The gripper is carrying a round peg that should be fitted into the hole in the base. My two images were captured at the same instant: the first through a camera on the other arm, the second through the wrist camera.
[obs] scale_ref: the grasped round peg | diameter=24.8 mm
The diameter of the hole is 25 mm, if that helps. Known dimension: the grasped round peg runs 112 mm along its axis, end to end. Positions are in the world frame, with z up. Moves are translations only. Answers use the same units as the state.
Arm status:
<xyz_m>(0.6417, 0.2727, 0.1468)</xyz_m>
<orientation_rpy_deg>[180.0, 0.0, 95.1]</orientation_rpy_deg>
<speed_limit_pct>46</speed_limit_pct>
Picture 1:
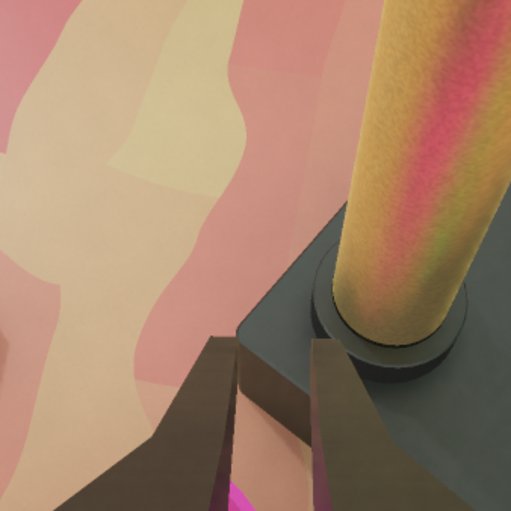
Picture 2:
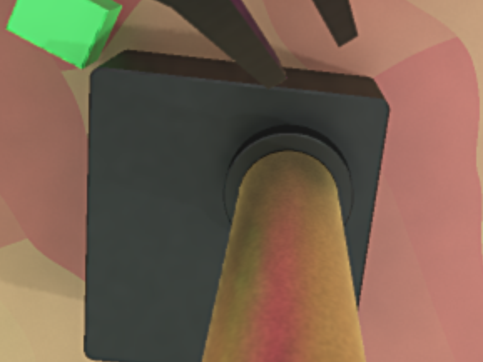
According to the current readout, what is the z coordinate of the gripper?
0.1468 m

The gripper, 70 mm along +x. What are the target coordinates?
(0.7117, 0.2727, 0.1468)

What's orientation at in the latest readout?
[180.0, 0.0, 95.1]
